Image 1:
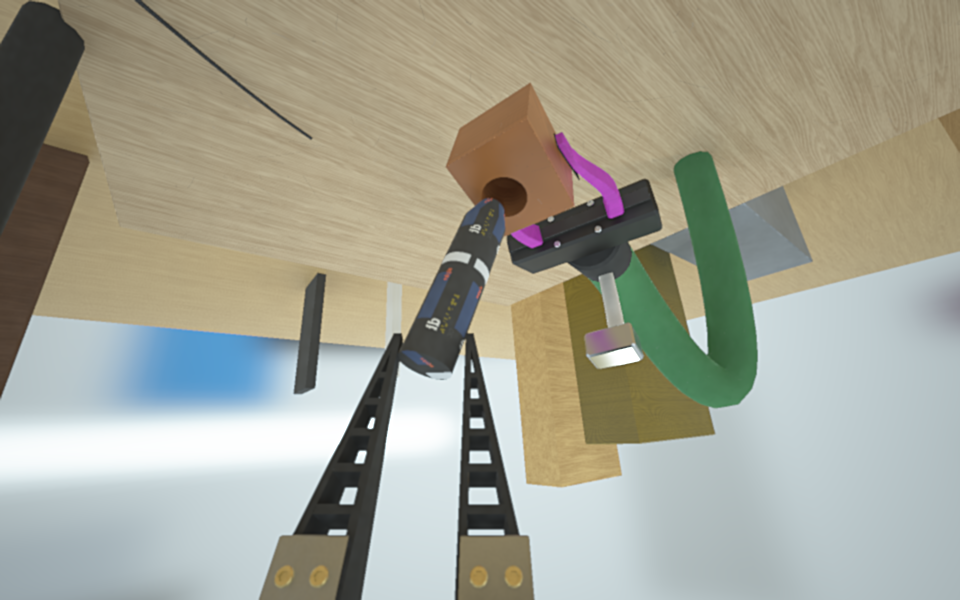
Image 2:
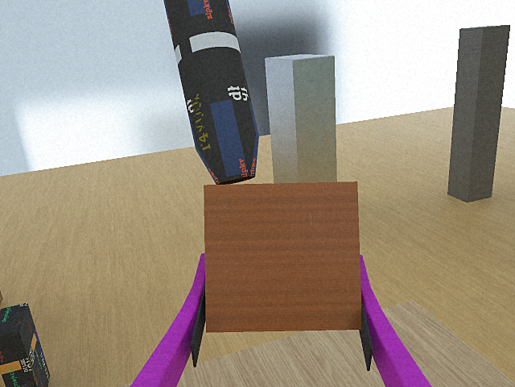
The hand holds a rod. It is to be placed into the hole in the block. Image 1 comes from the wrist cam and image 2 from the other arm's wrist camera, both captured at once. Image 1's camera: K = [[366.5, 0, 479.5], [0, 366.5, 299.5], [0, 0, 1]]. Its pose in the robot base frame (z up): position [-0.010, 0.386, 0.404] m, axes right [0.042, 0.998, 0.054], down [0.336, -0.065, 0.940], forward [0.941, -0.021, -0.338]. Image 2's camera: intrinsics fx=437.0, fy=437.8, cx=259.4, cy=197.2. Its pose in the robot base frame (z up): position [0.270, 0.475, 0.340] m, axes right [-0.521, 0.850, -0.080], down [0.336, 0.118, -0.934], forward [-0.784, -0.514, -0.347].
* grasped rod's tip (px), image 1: x=491, y=208
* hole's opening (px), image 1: x=504, y=198
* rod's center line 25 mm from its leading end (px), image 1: x=477, y=242
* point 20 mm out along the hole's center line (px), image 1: x=500, y=221
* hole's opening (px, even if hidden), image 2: x=259, y=188
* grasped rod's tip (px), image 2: x=235, y=180
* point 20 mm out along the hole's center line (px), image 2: x=258, y=131
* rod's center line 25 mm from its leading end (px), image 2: x=220, y=110
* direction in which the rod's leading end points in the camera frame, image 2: [0.22, 0.97, -0.06]
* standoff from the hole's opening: 2.8 mm
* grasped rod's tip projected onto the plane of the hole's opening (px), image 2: x=236, y=189
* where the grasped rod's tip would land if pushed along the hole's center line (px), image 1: x=491, y=205

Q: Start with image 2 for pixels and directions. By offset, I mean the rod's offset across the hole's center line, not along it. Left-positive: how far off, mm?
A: 8.2 mm

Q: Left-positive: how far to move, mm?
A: -8.2 mm

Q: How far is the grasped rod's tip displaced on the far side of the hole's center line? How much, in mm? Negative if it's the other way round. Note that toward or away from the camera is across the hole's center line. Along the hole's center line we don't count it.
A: -0.5

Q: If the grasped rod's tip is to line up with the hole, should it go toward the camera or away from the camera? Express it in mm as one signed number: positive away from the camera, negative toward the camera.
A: 0.5

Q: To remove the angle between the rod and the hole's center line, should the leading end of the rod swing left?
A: yes

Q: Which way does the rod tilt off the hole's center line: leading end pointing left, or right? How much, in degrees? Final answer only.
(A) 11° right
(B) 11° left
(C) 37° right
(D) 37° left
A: A
